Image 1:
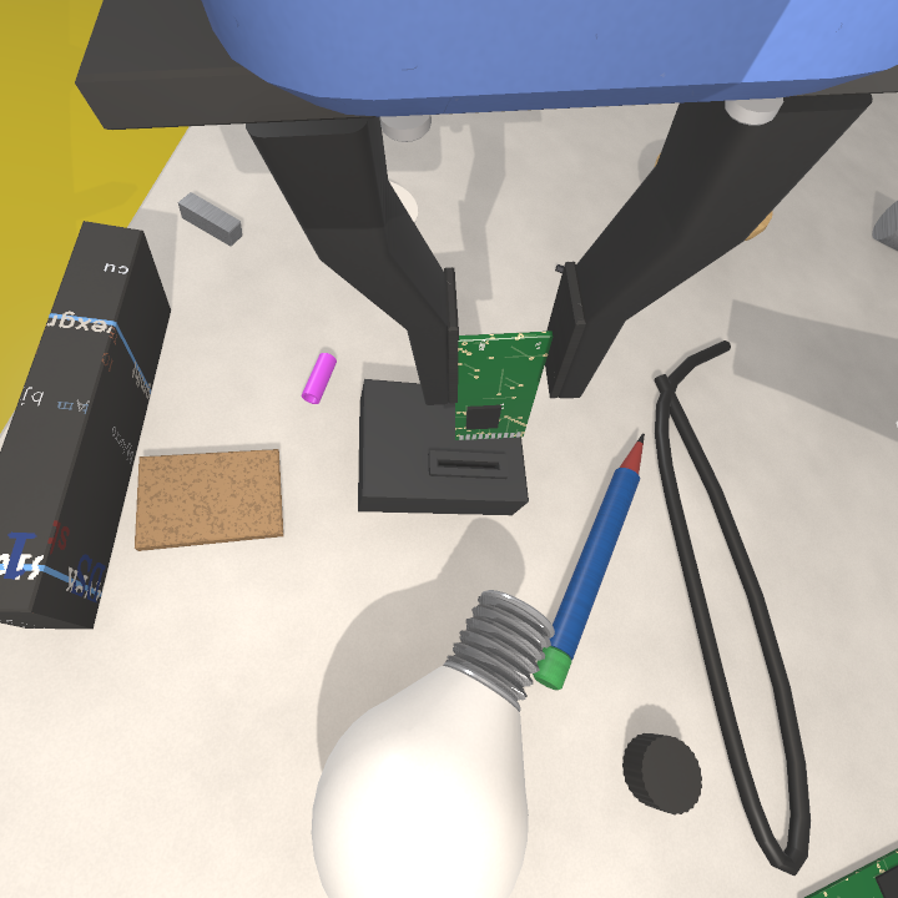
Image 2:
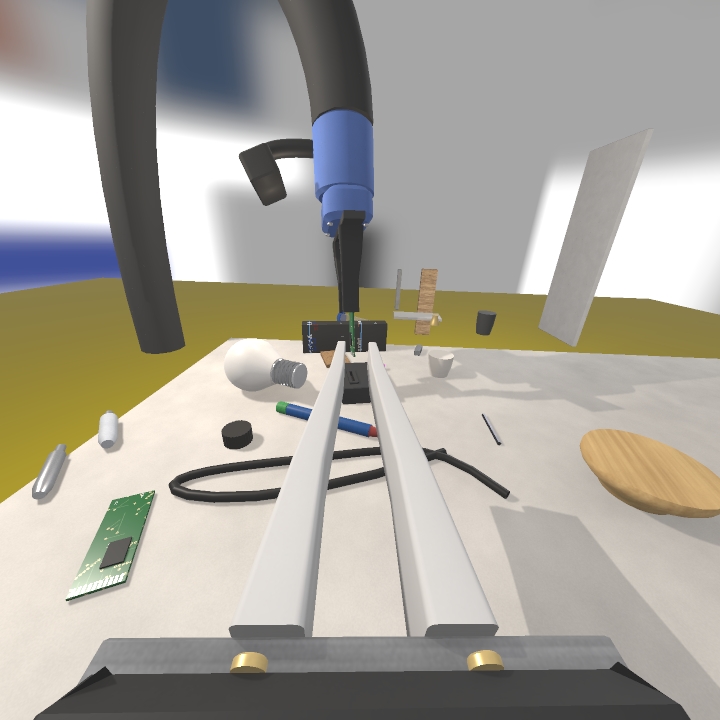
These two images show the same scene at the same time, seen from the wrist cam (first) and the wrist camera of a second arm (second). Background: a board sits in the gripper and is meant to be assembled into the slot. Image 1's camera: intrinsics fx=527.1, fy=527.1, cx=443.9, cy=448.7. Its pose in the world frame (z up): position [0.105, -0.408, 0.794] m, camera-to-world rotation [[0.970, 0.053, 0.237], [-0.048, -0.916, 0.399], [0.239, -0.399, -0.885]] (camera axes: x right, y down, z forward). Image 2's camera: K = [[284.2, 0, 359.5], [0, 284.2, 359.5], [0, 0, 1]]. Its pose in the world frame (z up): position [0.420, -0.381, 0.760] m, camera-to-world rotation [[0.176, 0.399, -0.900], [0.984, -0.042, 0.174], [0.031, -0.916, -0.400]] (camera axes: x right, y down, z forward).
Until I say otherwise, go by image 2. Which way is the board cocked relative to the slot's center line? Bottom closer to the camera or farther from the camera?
Closer

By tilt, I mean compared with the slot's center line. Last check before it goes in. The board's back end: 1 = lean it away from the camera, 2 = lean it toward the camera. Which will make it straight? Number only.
2

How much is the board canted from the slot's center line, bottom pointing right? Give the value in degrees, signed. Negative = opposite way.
3.1

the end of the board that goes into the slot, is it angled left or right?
right

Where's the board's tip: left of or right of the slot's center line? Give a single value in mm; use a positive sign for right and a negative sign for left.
0.1
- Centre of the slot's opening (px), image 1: (469, 463)
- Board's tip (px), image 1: (489, 436)
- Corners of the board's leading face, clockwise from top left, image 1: (455, 436), (522, 432), (523, 437), (455, 440)
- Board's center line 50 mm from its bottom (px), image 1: (502, 348)
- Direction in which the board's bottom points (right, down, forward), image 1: [0.02, 0.39, 0.92]
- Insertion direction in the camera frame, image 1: [-0.24, 0.40, 0.89]
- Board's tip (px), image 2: (352, 355)
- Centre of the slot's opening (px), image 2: (352, 375)
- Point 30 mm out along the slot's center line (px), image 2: (352, 349)
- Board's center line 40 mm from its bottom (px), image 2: (351, 315)
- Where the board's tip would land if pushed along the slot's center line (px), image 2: (352, 375)
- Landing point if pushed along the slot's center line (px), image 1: (469, 463)
